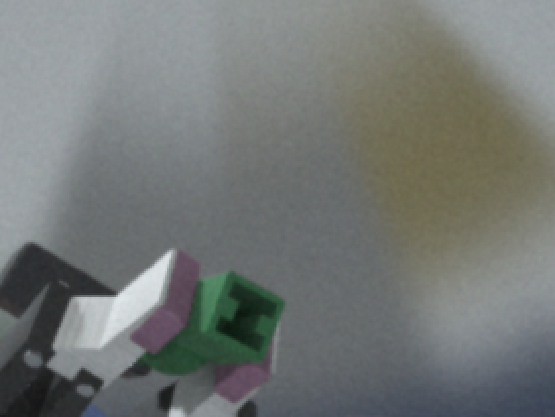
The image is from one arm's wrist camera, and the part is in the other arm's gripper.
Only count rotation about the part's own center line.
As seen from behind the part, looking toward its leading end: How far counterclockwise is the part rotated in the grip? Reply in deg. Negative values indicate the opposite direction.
-6
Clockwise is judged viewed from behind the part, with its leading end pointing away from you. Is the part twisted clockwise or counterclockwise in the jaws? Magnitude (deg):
6° clockwise
